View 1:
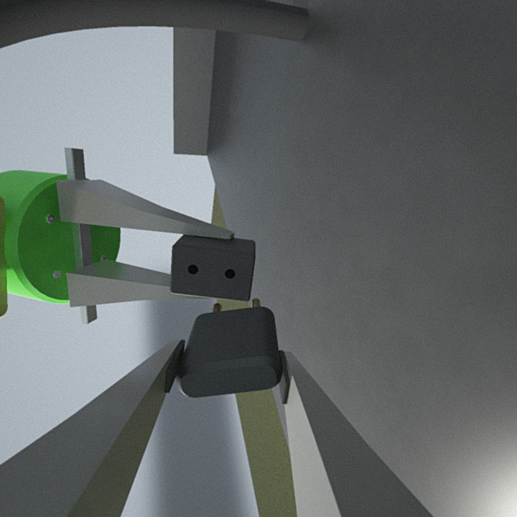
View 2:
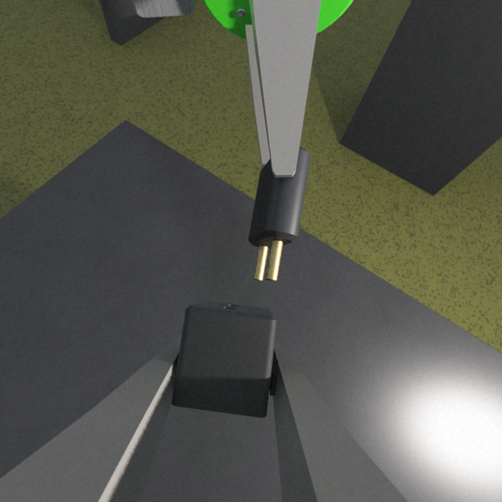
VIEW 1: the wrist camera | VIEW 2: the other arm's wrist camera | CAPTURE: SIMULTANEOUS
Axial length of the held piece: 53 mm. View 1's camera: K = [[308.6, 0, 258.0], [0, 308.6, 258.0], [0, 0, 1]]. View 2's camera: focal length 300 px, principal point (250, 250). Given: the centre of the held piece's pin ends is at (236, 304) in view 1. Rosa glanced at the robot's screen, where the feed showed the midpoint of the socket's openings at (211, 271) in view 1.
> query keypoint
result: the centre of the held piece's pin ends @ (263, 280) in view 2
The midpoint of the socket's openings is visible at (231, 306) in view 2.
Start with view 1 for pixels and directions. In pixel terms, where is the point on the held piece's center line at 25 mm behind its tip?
(233, 333)
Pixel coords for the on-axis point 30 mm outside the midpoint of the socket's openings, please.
(202, 295)
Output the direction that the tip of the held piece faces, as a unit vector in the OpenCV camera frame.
[-0.02, -0.34, 0.94]
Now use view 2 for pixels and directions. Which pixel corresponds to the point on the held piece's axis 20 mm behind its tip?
(271, 234)
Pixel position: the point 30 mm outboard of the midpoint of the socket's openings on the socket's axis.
(241, 226)
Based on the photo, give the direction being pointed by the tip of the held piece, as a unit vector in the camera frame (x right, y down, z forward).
[-0.17, 0.98, -0.14]
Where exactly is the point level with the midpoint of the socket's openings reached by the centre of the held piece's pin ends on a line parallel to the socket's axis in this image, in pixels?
(260, 308)
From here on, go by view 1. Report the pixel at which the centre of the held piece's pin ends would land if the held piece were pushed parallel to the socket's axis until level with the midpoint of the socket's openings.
(237, 294)
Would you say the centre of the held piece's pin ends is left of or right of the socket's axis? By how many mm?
16.0 mm right
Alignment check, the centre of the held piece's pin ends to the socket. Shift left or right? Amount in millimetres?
16.0 mm left
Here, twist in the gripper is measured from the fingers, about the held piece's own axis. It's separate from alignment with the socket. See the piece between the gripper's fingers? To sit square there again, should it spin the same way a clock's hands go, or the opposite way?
It should spin the same way as a clock's hands, by 15.0°.
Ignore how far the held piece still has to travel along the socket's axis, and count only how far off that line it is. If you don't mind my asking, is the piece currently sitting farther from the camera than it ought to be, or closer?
farther
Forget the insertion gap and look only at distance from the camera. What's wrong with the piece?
Too far from the camera.
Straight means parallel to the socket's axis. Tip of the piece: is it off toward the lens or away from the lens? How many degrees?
Toward the lens, 2.7°
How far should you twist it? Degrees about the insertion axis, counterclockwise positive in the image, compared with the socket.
-15.0
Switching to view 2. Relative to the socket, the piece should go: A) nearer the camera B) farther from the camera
A
